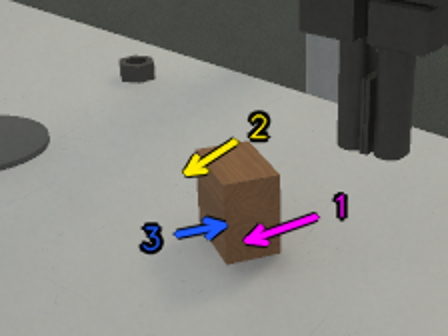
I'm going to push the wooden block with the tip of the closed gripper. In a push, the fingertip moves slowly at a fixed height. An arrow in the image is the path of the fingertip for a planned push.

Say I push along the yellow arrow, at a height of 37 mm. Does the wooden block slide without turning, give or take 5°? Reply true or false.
false
